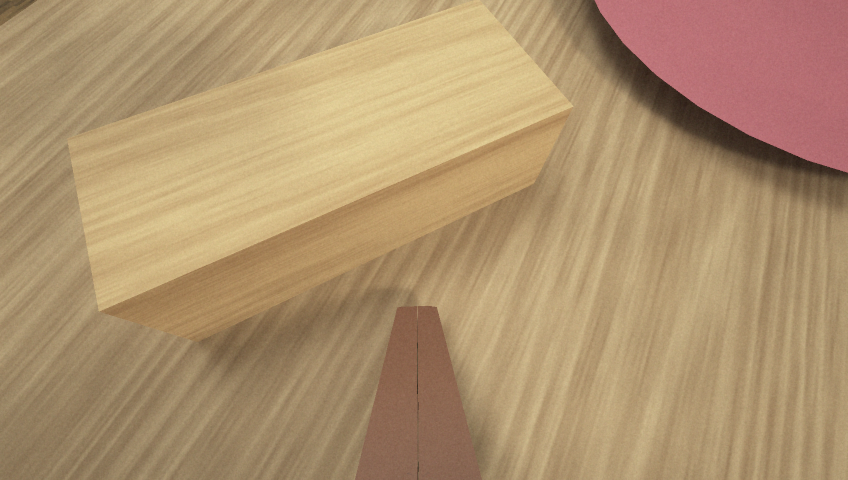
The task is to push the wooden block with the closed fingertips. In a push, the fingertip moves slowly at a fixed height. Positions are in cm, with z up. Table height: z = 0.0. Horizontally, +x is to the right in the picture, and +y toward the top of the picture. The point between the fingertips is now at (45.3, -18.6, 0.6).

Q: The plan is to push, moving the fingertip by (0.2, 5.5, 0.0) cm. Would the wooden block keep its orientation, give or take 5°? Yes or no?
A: No

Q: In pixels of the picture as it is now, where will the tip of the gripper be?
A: (423, 160)

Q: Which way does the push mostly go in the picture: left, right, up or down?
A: up
